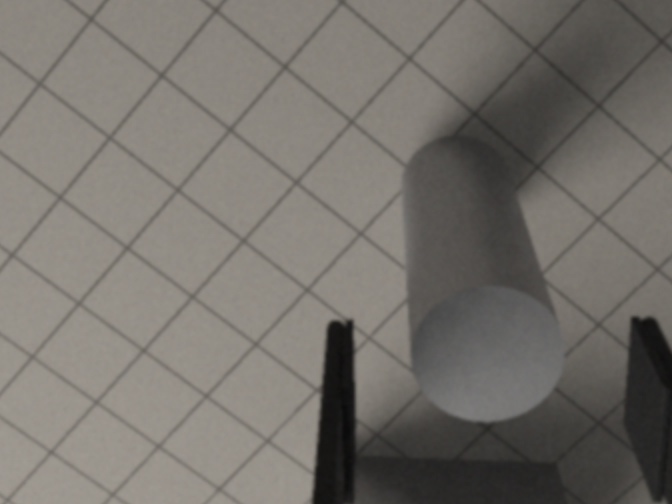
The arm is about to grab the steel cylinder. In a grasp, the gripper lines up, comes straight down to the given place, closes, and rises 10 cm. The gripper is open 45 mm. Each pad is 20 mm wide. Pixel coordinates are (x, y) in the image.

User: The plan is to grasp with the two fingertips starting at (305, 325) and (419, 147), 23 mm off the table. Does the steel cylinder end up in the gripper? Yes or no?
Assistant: No
